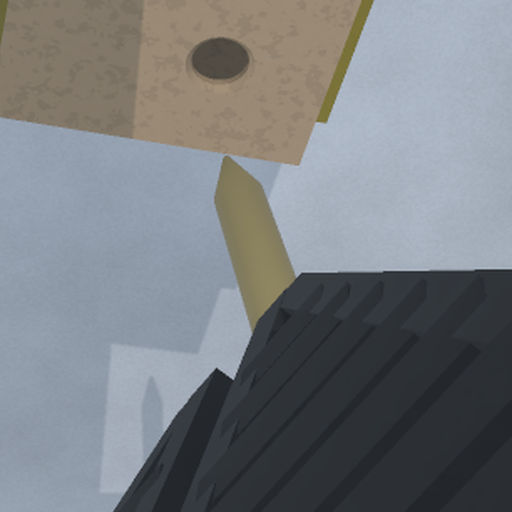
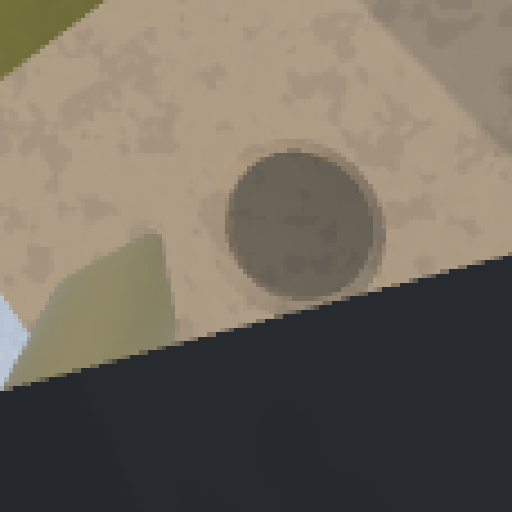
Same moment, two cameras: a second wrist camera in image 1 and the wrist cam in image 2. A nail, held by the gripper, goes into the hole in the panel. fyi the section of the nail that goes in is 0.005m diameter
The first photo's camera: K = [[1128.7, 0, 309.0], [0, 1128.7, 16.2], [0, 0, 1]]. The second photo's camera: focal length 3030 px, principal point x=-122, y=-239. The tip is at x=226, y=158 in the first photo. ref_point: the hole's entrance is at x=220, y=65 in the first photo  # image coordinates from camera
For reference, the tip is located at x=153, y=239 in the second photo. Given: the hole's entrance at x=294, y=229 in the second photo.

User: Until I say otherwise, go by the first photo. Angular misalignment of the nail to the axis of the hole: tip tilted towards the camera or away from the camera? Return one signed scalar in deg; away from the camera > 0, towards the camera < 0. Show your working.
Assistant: If it were straight, the nail would be seen about 42° from end-on
It's seen about 32° from end-on
Its rear end leans 42 - 32 = 10° towards the camera, so its tip points away from the camera
=> 10

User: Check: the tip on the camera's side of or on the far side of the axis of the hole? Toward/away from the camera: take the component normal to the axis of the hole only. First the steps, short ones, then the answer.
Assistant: The first photo: tip at x=226, y=158, hole at x=220, y=65
The second photo: tip at x=153, y=239, hole at x=294, y=229
Let g be the gap along the axis, d the offset away from the first photo's camera, and s the offset to the right in the first photo
s ≈ 0.3 mm
In the first photo it looks 9.7 mm out along the axis: 0.6 g + 0.8 d = 9.7
In the second photo it looks -3.3 mm across the axis (down is positive): -0.99 d + 0.17 s = -3.3
Solving: g = 11.7 mm, d = 3.4 mm
=> Far side

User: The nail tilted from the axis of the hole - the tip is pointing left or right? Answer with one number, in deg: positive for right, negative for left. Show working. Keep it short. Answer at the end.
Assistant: Tip at x=226, y=158
20 mm back along its center line: x=264, y=273
If it were straight, that would be at x=232, y=309
The difference has a component of 33.2 px right
At about 11.3 px/mm, that's 33.2 / 11.3 = 2.9 mm
Its rear end leans asin(2.9 / 20) = 8° that way, so its tip points left
=> -8

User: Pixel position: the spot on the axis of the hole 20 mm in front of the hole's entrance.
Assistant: x=224, y=191

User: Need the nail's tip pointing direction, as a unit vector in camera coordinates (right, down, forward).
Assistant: [-0.23, -0.39, 0.89]

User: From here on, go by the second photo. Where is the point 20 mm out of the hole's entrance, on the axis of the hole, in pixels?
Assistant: x=166, y=343

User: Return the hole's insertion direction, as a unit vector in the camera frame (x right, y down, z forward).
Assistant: [0.36, -0.06, 0.93]

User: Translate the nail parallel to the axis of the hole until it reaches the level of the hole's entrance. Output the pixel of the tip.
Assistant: x=228, y=182

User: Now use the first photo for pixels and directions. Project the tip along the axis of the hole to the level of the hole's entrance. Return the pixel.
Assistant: x=223, y=89

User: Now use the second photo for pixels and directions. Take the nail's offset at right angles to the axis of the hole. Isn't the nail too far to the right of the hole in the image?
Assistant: No

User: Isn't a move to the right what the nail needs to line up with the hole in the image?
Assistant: Yes

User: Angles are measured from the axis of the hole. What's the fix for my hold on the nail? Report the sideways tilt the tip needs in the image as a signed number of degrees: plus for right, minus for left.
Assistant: 4°

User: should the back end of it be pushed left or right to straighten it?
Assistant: left

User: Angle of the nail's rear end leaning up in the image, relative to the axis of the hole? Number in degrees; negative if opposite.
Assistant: -13

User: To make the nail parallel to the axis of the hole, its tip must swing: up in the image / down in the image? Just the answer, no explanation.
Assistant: Down
